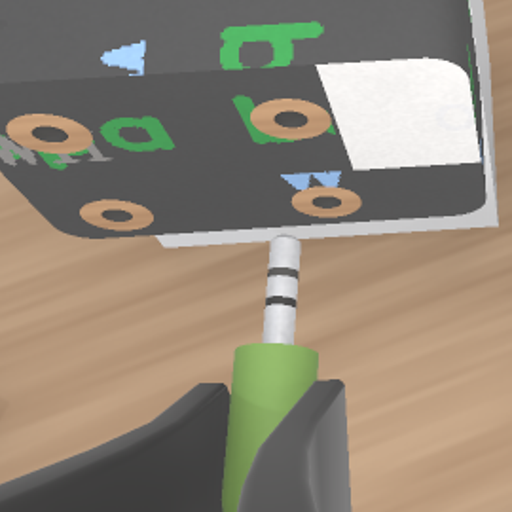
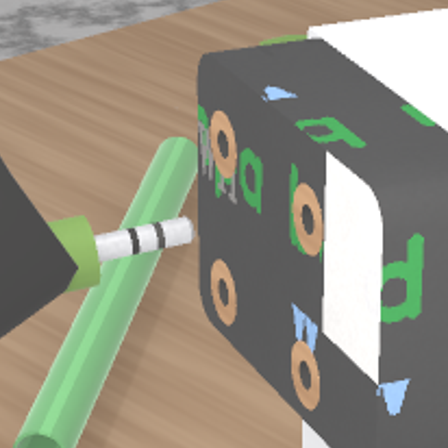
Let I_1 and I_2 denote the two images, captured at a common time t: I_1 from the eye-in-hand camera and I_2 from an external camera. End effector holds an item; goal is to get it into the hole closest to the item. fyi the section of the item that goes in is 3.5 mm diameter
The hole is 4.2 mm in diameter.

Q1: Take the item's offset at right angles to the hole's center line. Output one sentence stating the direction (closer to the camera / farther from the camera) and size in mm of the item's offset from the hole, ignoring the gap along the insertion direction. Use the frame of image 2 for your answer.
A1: The item is 0.7 mm closer to the camera.
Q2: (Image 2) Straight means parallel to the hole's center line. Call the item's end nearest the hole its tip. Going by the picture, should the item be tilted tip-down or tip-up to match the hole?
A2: tip-down
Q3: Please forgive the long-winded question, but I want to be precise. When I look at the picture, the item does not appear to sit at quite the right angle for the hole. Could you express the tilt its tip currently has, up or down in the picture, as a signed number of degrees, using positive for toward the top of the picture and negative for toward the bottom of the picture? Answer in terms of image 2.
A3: +3°
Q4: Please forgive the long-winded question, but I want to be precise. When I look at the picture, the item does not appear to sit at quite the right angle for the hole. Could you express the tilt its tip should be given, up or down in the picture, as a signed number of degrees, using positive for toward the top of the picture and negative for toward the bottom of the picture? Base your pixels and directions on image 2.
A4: -3°
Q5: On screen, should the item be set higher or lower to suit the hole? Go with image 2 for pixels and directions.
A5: lower
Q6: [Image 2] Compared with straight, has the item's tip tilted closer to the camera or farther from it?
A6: Closer to the camera.
